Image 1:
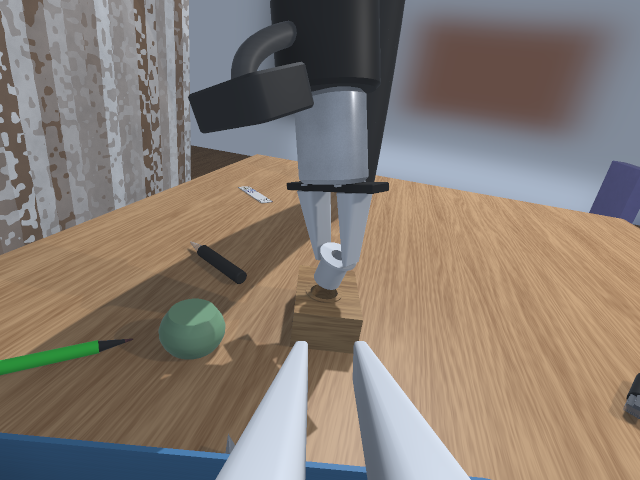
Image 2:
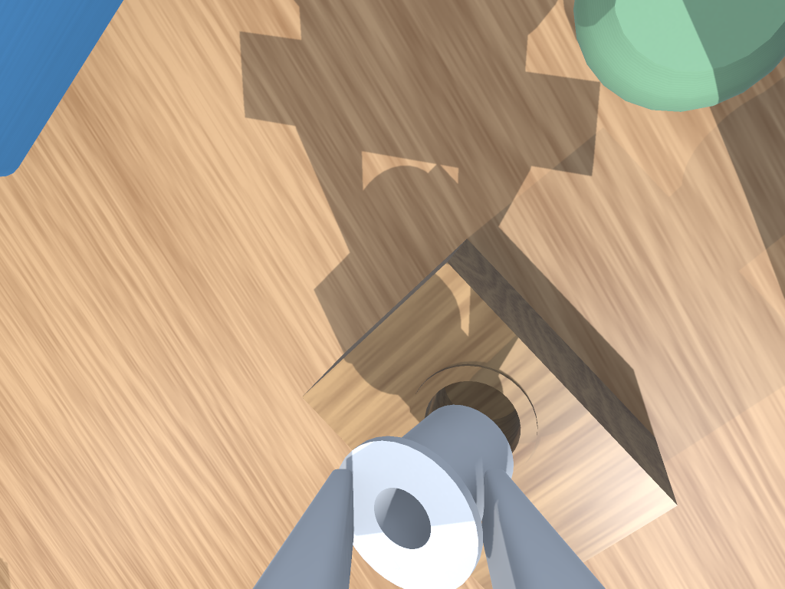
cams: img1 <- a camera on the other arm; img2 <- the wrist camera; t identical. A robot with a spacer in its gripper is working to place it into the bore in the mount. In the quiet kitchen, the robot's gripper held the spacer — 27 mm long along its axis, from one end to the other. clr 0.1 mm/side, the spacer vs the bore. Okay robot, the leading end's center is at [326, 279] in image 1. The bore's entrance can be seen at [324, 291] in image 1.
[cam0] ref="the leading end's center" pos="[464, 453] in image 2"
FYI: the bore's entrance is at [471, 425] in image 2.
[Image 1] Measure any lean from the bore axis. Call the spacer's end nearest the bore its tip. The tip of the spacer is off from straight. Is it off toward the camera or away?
away
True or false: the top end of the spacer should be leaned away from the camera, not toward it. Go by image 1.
True
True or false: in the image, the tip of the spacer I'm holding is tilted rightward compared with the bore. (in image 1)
False
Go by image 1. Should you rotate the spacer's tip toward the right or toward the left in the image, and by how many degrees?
Toward the right, 13.2°
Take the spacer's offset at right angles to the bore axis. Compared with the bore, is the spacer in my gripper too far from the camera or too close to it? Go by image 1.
It's too far from the camera.
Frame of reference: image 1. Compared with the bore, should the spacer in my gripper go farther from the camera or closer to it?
It should go closer to the camera.
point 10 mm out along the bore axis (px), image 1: [325, 281]
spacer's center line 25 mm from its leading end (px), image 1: [337, 256]
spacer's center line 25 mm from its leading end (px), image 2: [406, 513]
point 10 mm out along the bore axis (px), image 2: [465, 446]
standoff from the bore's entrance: 11.1 mm
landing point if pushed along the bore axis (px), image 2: [471, 429]
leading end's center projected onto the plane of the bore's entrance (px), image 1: [325, 291]
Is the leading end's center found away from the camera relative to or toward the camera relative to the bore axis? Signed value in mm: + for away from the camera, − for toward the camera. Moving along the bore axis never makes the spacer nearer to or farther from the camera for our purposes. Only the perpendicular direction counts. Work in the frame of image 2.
1.0
